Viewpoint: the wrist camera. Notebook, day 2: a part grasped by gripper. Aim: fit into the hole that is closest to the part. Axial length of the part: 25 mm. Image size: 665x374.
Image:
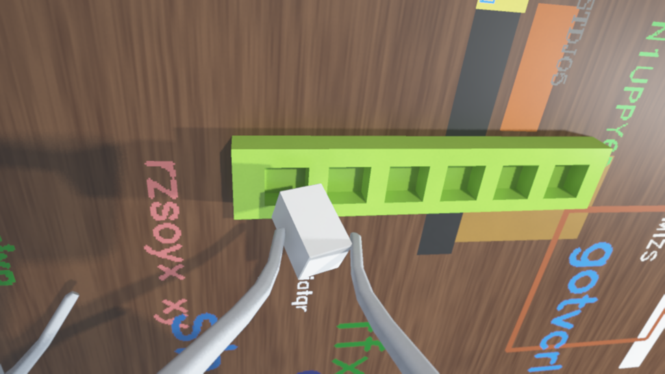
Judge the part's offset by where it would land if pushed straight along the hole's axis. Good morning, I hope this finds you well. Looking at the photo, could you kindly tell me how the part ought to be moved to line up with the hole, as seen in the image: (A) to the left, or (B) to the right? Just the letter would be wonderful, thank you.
A
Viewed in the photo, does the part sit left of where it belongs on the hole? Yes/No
No
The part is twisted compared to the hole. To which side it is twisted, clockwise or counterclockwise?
Clockwise
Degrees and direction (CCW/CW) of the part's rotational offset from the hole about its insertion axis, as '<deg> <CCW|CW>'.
5 CW
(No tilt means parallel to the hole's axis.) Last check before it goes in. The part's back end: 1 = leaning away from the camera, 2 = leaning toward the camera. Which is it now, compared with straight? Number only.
1
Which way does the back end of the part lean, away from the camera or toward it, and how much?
Away from the camera, 29 degrees.
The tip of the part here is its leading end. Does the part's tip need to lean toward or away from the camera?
It needs to lean away from the camera.
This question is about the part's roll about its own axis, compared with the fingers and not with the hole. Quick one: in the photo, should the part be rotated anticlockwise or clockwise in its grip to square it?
It should be rotated anticlockwise in its grip.
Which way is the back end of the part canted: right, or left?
It's canted right.
